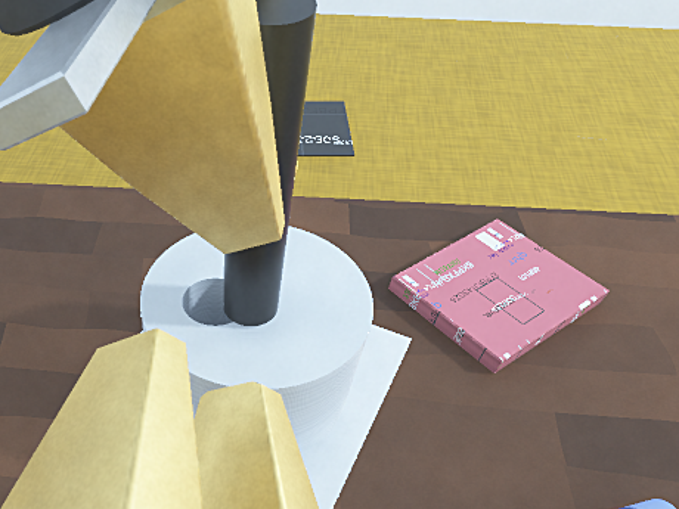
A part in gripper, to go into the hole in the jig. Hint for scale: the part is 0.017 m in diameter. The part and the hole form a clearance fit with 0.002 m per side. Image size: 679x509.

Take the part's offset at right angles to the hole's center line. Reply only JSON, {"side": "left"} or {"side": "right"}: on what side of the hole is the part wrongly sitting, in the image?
{"side": "right"}

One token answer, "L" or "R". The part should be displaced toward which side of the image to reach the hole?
L

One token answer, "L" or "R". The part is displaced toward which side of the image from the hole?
R

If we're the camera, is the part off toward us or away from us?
toward us

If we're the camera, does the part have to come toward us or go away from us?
away from us

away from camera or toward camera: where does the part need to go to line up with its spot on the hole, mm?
away from camera, 3 mm
